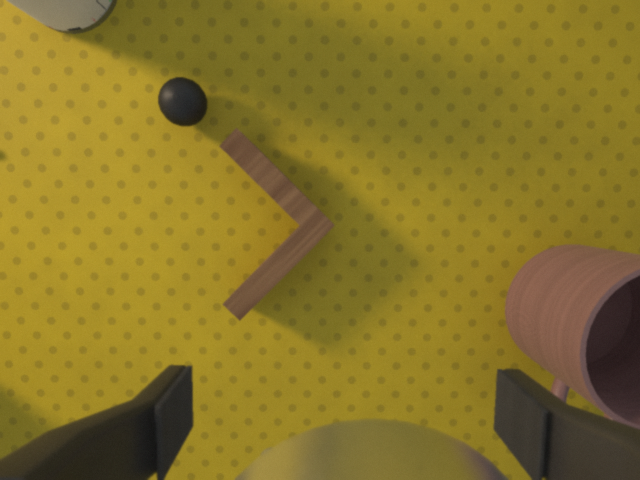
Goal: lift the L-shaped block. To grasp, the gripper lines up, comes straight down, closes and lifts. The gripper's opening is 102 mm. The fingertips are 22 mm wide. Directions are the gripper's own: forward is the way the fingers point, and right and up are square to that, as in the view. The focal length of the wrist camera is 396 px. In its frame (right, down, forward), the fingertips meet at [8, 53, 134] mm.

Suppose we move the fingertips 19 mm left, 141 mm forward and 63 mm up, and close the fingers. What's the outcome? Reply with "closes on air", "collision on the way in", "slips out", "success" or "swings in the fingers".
success

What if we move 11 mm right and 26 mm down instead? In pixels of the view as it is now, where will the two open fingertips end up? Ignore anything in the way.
[225, 469] and [521, 472]

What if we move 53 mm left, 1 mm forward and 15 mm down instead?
[39, 433] and [337, 436]

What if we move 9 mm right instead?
[218, 396] and [519, 399]

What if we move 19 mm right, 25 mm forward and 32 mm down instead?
[260, 440] and [509, 443]

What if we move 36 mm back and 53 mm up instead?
[141, 254] and [575, 260]

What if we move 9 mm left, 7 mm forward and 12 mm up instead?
[173, 352] and [461, 356]

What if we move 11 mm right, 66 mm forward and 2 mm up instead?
[257, 327] and [459, 330]
